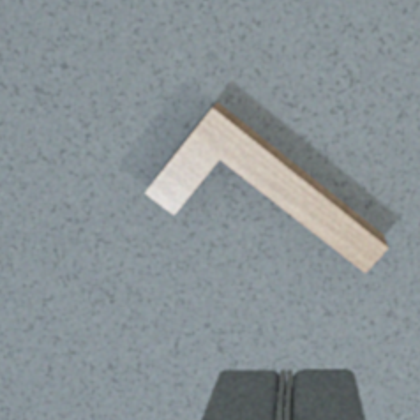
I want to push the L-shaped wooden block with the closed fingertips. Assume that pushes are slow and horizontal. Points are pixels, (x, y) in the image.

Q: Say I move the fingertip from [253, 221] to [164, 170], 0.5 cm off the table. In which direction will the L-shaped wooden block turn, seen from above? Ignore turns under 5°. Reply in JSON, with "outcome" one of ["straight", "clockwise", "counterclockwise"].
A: {"outcome": "clockwise"}
